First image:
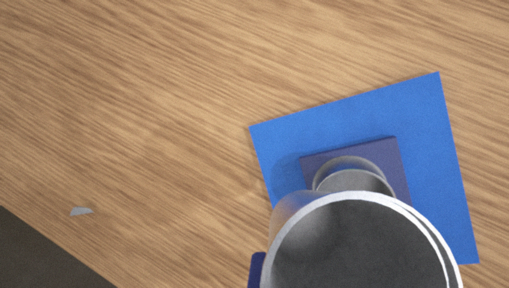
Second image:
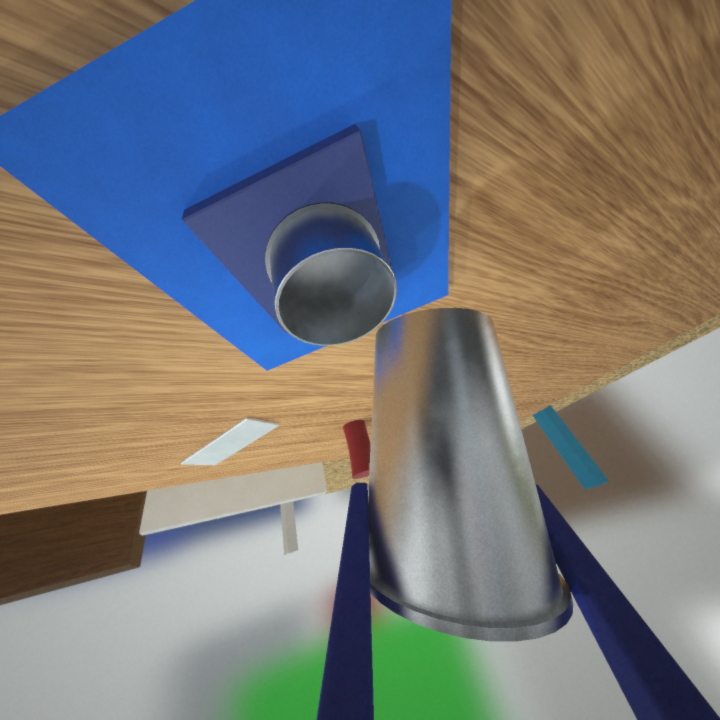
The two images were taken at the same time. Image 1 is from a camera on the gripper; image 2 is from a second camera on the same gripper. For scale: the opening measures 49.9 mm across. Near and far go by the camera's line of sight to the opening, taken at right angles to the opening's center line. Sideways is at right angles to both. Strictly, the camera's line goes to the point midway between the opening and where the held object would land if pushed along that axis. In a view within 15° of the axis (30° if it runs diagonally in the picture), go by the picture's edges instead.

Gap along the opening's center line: 28 mm
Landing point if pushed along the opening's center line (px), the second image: [404, 289]

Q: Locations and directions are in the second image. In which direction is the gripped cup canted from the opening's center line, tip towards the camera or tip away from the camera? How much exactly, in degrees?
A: Towards, 12°

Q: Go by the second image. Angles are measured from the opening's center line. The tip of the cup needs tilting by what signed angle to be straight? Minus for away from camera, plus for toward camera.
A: -12°

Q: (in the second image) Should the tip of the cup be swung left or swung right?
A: It should be swung left.

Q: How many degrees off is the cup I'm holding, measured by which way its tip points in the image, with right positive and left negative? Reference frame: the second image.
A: 20°
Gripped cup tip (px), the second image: [431, 335]
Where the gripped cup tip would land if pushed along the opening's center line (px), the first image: [308, 205]
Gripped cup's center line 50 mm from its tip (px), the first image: [332, 259]
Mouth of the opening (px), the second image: [339, 306]
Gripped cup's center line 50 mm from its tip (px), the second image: [445, 480]
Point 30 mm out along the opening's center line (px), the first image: [361, 231]
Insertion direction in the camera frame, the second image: [-0.26, -0.79, 0.56]
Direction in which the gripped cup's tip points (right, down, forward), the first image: [0.00, 0.13, 0.99]
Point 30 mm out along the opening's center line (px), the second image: [357, 361]
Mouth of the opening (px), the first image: [353, 207]
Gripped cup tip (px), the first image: [305, 226]
